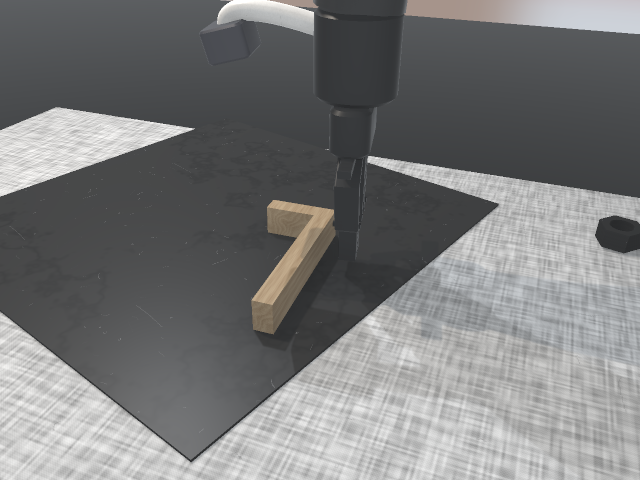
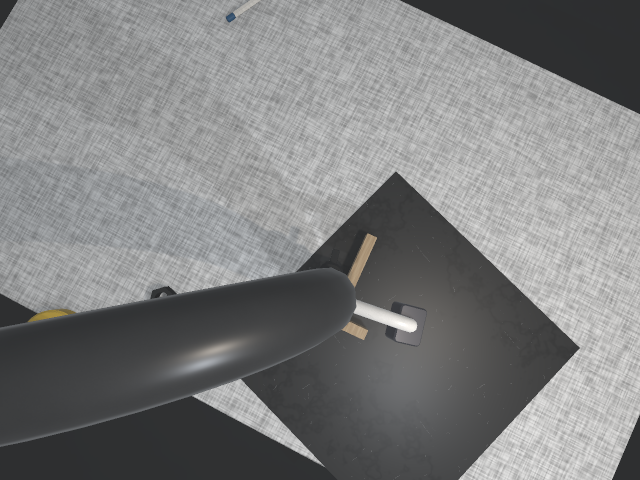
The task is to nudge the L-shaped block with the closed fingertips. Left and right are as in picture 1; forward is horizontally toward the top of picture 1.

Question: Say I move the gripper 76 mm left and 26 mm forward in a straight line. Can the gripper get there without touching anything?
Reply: No
